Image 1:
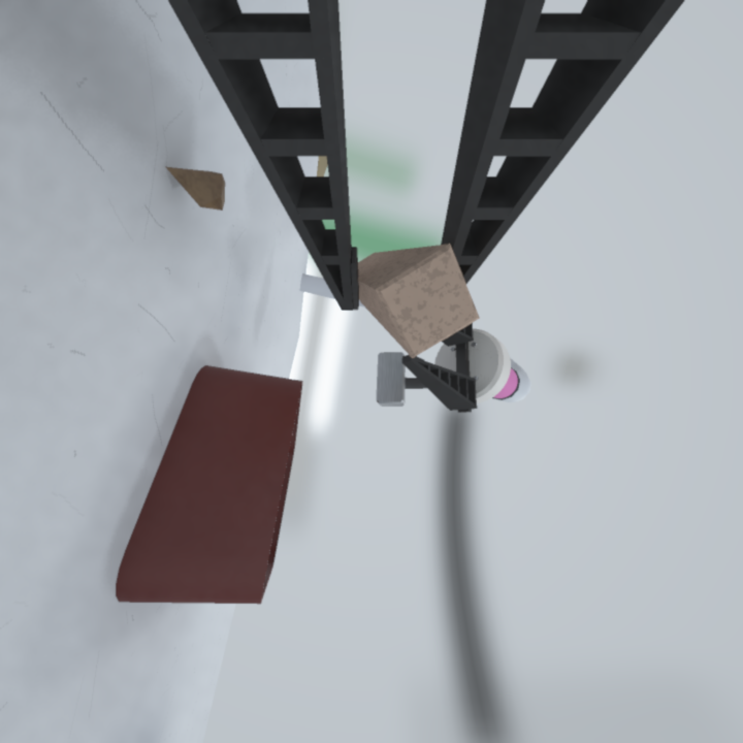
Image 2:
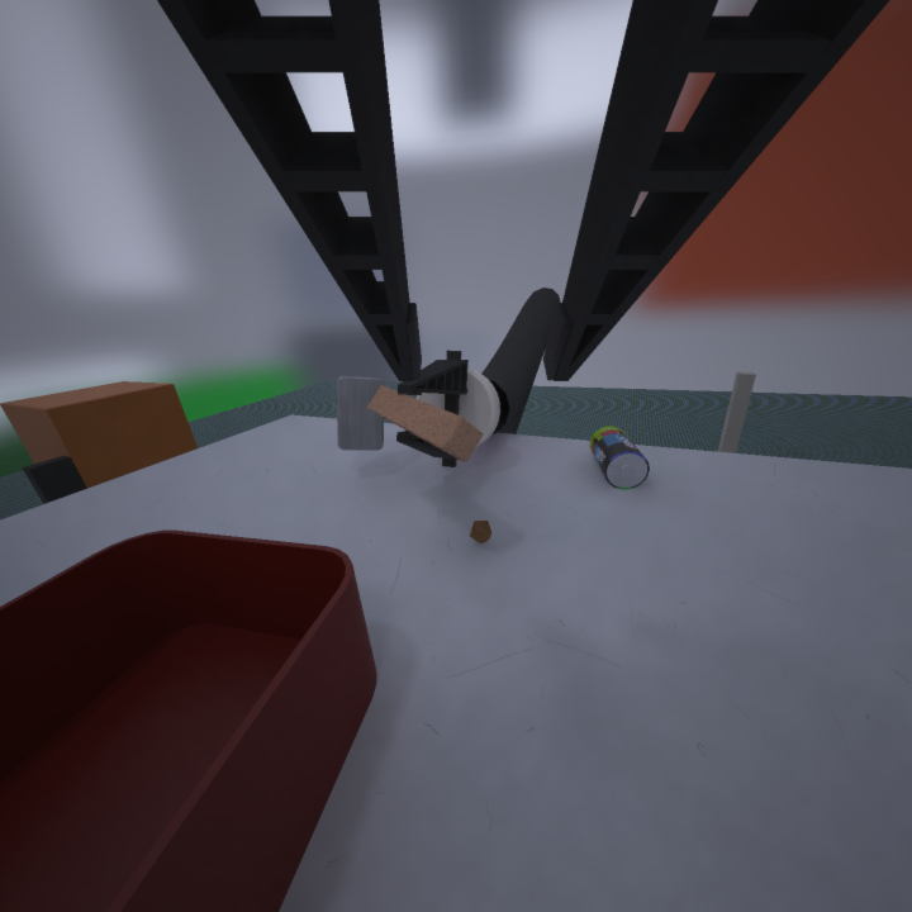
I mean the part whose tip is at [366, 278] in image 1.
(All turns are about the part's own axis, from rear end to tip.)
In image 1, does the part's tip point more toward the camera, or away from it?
away
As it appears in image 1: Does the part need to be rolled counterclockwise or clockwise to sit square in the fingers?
clockwise
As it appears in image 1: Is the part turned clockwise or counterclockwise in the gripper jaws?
counterclockwise
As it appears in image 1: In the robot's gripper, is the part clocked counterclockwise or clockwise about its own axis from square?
counterclockwise
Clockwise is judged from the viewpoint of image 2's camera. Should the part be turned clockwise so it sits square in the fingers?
no
